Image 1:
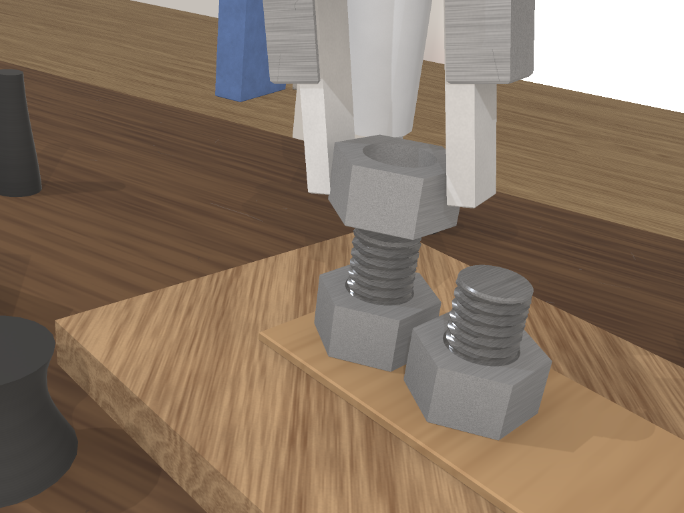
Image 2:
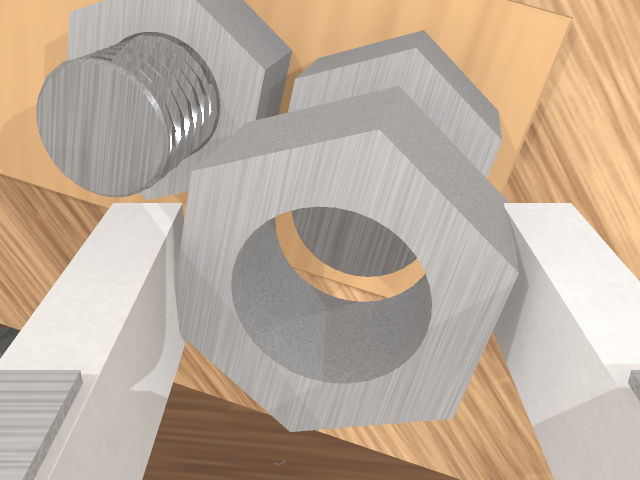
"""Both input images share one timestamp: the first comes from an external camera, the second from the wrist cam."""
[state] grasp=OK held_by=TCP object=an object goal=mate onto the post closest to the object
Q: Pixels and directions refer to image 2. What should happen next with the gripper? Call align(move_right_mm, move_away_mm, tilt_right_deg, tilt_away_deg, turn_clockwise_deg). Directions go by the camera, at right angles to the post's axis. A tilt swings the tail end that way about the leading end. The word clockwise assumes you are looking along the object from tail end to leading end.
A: align(0.0, 0.1, 0, 0, 0)
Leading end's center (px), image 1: [391, 212]
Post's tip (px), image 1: [388, 229]
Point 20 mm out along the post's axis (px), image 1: [397, 173]
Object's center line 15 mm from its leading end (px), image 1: [397, 170]
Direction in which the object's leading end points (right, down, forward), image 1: [-0.11, 0.90, 0.42]
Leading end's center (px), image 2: [355, 229]
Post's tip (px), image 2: [361, 214]
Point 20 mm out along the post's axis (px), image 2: [338, 275]
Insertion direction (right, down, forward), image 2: [0.21, -0.43, 0.88]
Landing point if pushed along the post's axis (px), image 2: [362, 213]
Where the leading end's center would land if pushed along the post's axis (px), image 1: [388, 229]
